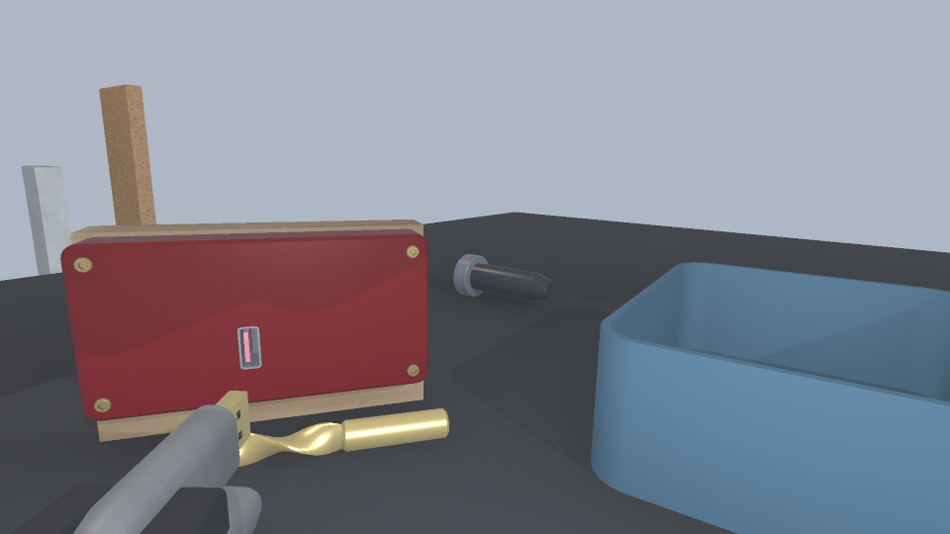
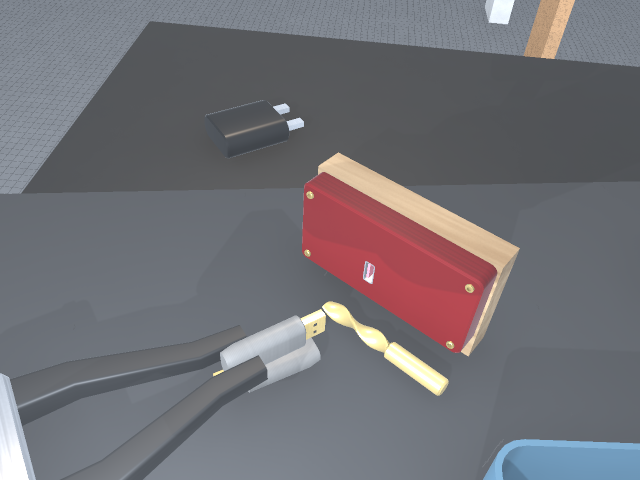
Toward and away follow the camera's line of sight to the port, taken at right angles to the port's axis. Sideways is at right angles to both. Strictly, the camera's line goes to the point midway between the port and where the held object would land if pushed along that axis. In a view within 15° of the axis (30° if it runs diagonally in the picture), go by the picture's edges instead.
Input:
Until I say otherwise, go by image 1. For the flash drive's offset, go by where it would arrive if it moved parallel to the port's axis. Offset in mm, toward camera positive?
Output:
-3.7 mm
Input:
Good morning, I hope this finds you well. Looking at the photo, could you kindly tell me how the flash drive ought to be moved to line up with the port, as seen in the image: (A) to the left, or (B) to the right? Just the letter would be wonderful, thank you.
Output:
A
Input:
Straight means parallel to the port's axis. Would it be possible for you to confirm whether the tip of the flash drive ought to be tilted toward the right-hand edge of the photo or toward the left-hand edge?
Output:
It ought to be tilted toward the left-hand edge.
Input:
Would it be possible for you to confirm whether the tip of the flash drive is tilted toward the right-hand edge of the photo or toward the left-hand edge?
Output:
It is tilted toward the right-hand edge.
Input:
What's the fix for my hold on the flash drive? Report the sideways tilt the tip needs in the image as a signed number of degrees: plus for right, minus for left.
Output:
-18°
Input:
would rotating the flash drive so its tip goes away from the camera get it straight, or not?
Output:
yes
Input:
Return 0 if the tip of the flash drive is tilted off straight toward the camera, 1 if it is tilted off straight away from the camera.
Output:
0
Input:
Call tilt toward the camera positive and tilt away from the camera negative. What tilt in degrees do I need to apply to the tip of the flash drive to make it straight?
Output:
-5°
